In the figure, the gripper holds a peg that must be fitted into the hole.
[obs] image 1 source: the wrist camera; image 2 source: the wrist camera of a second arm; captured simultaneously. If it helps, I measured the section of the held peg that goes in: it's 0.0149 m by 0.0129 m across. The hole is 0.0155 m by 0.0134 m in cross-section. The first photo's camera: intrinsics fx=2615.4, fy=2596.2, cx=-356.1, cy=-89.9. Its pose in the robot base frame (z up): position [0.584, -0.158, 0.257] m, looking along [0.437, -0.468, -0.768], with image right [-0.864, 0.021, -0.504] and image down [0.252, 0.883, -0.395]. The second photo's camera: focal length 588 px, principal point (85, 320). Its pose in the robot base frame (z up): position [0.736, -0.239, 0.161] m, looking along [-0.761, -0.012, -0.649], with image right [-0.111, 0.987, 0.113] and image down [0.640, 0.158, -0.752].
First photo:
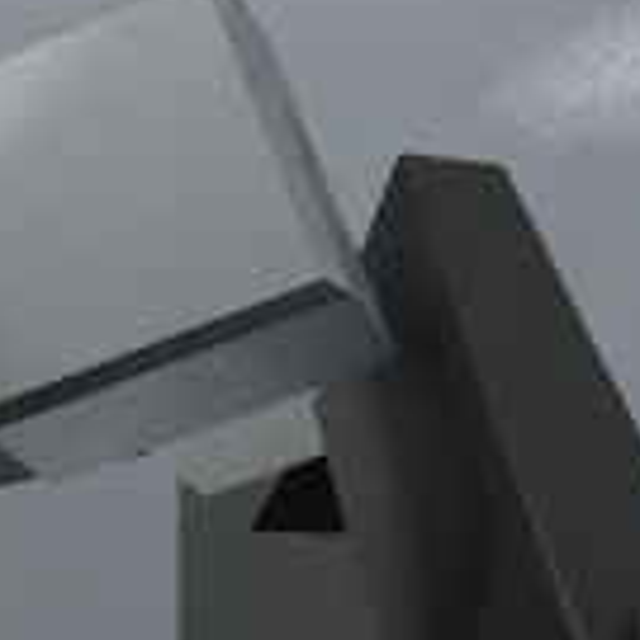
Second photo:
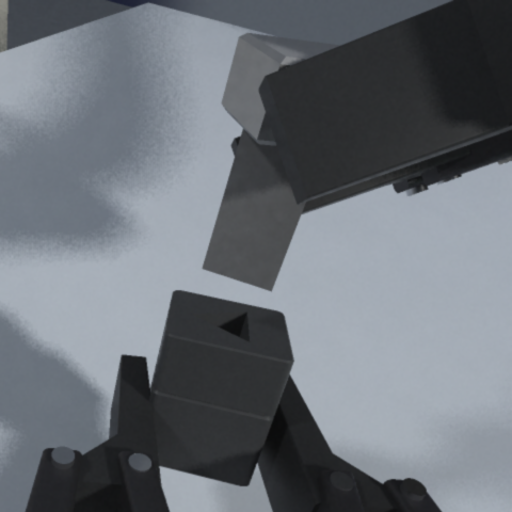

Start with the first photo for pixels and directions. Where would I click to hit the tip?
(287, 397)
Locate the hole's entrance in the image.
(361, 470)
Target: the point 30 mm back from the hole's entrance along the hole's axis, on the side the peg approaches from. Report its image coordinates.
(325, 343)
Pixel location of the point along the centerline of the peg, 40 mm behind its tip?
(118, 209)
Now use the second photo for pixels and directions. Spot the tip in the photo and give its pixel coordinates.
(240, 271)
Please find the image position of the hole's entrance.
(228, 322)
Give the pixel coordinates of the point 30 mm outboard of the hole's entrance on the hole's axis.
(265, 194)
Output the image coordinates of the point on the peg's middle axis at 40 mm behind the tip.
(306, 74)
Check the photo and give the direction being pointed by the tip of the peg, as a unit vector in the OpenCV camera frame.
[-0.14, 0.80, 0.58]
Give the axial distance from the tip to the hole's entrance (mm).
14.0 mm
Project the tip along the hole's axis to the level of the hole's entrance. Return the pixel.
(223, 328)
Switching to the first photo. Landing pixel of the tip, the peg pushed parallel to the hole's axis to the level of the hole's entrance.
(306, 452)
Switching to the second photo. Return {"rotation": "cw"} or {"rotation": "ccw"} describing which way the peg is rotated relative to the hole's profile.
{"rotation": "ccw"}
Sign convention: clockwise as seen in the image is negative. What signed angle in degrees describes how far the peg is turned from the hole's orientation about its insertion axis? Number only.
19
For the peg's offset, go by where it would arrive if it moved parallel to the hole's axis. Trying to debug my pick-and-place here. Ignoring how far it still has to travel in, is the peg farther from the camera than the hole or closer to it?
Closer
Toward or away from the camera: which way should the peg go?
Away from the camera
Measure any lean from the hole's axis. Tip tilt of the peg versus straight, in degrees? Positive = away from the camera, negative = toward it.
+7°
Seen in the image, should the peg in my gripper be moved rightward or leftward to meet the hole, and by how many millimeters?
Rightward, 0.7 mm
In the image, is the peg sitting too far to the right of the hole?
No
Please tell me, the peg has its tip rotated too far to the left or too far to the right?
Too far to the left.
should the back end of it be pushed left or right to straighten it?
left
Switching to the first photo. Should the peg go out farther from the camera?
No
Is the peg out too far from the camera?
Yes
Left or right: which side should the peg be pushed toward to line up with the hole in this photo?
right
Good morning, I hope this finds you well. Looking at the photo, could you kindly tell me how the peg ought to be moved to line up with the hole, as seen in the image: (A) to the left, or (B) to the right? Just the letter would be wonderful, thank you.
B
